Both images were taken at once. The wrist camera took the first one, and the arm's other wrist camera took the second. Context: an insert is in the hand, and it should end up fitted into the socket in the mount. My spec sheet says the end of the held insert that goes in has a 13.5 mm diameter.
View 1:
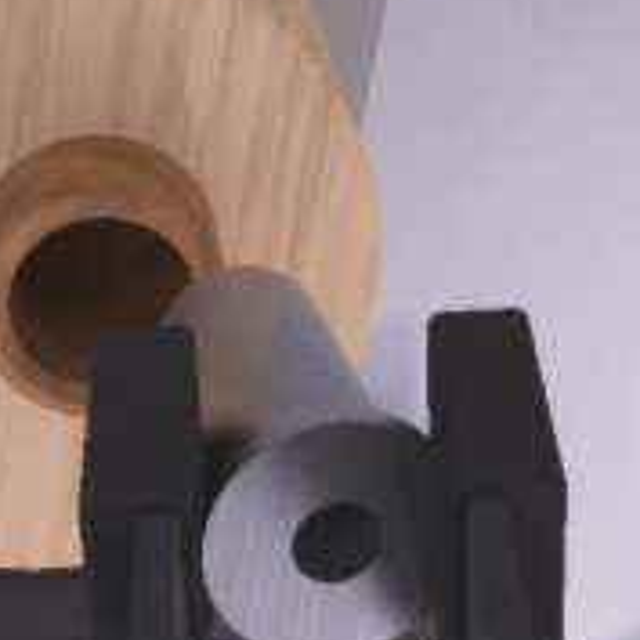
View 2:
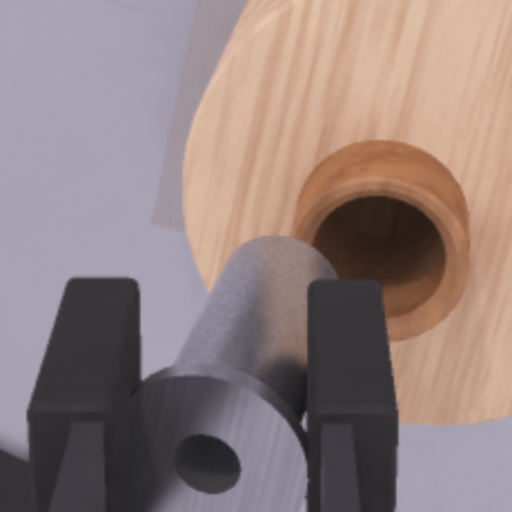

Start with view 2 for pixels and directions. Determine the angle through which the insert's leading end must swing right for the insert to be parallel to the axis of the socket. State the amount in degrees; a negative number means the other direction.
-6
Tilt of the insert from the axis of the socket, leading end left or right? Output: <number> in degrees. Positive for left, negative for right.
-6
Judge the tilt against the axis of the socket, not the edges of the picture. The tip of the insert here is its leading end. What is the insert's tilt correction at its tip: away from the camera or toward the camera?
The tip needs 3° away from the camera.
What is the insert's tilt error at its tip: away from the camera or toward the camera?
The tip is off by 3° toward the camera.
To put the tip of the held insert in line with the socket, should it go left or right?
Right
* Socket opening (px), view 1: [103, 310]
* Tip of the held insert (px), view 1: [239, 345]
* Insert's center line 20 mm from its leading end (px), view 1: [298, 466]
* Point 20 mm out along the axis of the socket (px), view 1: [119, 437]
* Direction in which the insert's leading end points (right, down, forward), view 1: [-0.18, -0.48, 0.86]
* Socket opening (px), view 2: [377, 262]
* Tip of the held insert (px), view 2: [280, 291]
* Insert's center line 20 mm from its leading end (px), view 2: [236, 395]
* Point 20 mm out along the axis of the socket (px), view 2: [369, 353]
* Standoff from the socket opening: 8 mm
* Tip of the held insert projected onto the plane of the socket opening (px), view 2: [288, 257]
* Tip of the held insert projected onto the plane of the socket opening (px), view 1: [228, 298]
